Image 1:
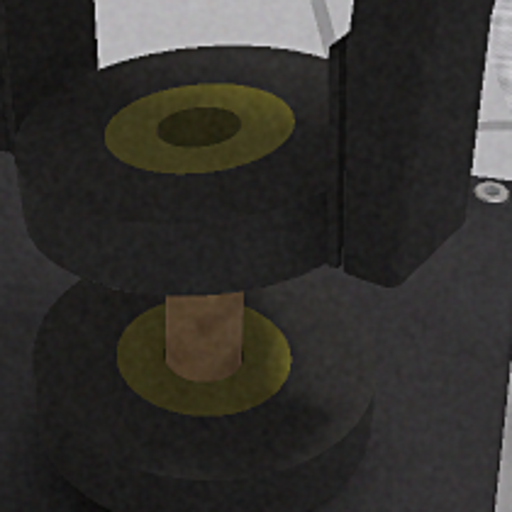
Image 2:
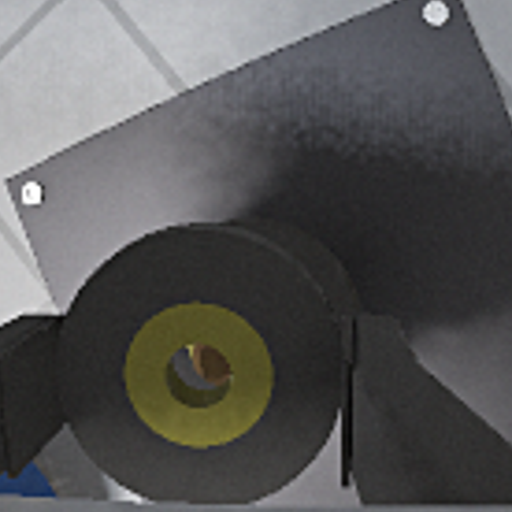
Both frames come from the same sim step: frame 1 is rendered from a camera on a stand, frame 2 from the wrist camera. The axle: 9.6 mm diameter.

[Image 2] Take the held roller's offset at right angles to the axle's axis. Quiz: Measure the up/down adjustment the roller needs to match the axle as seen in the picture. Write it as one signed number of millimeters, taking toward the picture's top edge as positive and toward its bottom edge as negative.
-1.3 mm
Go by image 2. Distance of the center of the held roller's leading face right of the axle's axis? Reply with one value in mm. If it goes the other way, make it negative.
-0.7
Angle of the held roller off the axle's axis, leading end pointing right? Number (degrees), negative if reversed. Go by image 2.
-10
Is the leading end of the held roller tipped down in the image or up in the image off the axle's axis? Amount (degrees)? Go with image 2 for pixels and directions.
up, 3°
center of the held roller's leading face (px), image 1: (206,199)
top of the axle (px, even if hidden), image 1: (206,229)
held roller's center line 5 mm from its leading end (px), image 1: (202,162)
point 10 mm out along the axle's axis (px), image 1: (208,163)
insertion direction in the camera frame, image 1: [0.05, 0.82, 0.57]
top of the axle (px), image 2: (217,359)
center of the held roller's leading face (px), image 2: (203,359)
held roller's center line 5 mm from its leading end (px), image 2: (201,367)
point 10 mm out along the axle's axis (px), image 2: (201,373)
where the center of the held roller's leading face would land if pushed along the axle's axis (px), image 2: (212,352)
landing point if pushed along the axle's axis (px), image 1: (205,237)
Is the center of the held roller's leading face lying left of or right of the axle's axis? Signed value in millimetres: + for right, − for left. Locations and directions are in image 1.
-0.1
